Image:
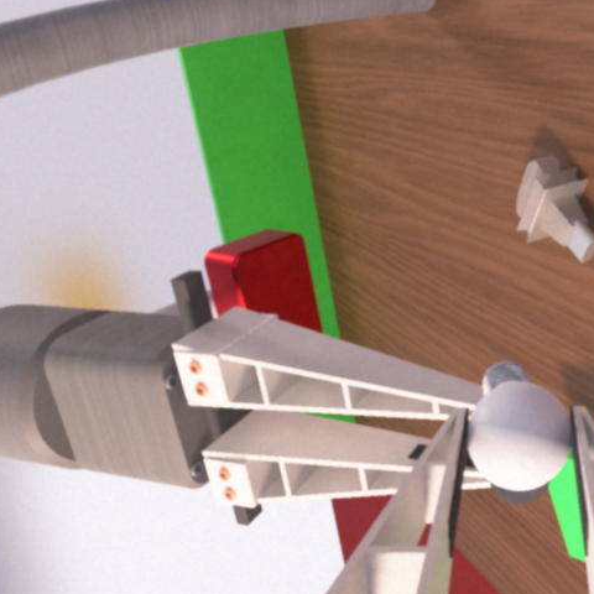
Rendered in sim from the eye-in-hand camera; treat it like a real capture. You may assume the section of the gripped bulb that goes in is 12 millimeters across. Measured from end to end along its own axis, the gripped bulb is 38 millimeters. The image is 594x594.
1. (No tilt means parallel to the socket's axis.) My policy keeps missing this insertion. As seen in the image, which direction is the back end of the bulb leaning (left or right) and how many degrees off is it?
Right, 4 degrees

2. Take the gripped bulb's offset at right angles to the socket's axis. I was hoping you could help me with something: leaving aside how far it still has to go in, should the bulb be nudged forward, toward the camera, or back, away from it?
back

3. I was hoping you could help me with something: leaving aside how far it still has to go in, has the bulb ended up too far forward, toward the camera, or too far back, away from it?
forward

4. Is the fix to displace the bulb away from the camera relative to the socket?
Yes

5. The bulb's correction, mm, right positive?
0.7 mm

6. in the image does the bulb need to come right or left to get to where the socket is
right
